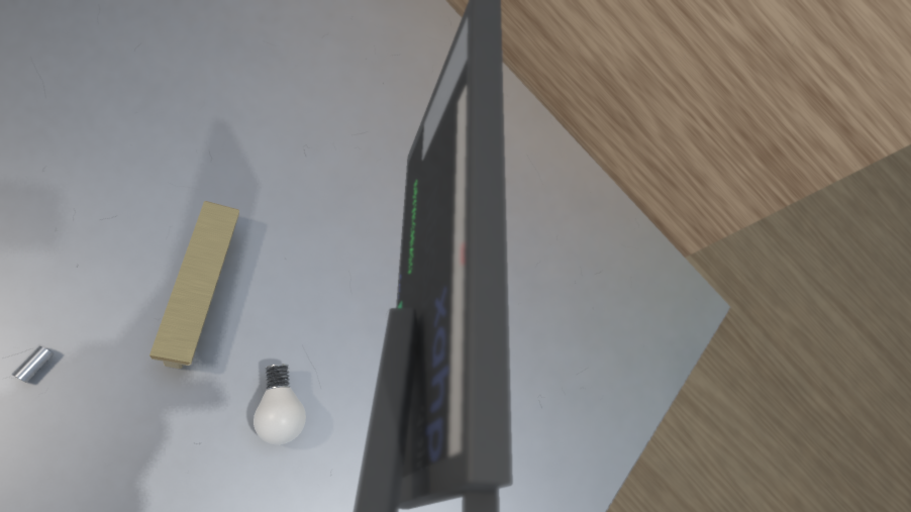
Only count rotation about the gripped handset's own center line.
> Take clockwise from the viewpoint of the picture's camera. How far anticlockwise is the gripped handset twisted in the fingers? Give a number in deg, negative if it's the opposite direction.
-20
